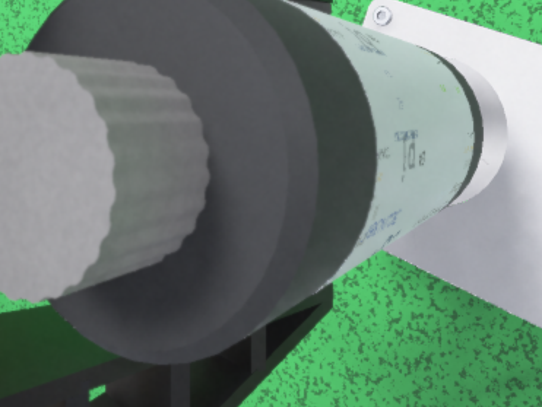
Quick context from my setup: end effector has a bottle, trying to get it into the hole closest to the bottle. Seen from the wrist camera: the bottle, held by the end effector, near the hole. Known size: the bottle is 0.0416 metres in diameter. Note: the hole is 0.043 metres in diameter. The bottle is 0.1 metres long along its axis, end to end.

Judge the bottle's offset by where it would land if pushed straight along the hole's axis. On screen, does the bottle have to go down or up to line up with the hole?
Down
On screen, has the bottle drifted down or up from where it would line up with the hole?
Up
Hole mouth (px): (428, 131)
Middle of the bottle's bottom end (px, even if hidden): (395, 132)
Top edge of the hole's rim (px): (418, 57)
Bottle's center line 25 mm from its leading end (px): (356, 136)
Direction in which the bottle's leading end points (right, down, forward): [0.41, 0.00, 0.91]
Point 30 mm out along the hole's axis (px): (395, 136)
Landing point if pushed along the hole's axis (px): (428, 128)
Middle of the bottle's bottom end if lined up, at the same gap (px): (396, 136)
